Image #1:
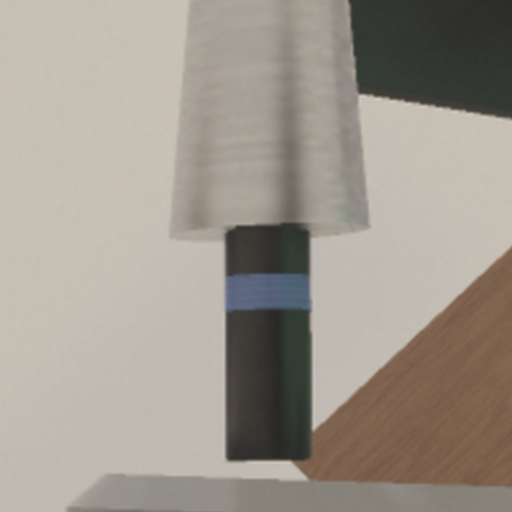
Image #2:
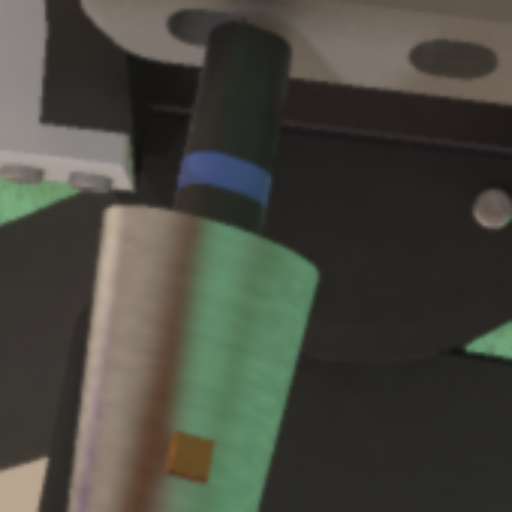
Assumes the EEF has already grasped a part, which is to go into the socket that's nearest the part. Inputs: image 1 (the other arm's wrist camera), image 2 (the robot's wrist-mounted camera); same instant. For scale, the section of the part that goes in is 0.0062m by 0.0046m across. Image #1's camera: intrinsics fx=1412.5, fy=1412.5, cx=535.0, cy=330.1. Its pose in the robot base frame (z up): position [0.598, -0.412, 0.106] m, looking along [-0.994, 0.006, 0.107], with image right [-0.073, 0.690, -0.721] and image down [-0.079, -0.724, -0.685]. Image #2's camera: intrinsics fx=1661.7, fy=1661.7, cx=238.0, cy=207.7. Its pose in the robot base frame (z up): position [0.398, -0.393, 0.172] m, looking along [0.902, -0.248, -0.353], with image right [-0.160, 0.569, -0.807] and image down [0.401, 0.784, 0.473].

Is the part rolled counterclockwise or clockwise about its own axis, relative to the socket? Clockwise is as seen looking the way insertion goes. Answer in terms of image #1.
Clockwise
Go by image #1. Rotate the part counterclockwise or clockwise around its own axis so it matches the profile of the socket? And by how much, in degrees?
Counterclockwise, 20°
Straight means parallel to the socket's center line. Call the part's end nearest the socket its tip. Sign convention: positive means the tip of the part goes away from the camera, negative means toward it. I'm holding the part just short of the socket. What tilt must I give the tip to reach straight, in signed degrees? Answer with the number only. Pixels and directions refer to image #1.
-2
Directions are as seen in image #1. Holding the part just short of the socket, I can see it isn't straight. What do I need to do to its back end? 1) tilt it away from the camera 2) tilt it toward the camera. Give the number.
1
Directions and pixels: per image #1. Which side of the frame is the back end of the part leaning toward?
Left
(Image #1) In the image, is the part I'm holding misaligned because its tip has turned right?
Yes
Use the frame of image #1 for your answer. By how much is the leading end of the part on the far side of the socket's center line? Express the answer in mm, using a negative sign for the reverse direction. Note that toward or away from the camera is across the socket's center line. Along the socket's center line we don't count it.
1
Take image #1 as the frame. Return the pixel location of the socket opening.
(221, 478)
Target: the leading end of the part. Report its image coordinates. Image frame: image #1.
(268, 460)
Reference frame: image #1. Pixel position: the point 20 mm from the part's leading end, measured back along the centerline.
(267, 177)
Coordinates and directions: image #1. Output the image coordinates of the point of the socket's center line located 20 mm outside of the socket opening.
(238, 193)
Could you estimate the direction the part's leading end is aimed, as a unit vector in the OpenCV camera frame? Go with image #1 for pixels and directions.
[0.02, 1.00, -0.07]
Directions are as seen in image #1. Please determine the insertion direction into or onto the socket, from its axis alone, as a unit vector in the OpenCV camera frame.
[-0.03, 0.99, -0.12]
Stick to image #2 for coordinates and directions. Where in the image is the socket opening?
(210, 29)
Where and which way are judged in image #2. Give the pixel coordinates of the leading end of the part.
(251, 42)
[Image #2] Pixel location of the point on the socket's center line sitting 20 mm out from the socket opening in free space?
(175, 279)
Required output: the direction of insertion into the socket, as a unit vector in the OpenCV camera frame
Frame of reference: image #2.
[0.11, -0.88, 0.46]
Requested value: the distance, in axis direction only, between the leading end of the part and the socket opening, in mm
1 mm
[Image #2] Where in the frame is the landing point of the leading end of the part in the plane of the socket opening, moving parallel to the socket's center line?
(253, 26)
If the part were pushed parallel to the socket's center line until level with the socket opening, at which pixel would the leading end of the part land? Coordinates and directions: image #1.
(267, 479)
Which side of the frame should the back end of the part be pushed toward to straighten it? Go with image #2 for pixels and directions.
Right
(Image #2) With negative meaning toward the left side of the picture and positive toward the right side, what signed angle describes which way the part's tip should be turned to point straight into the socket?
-3°
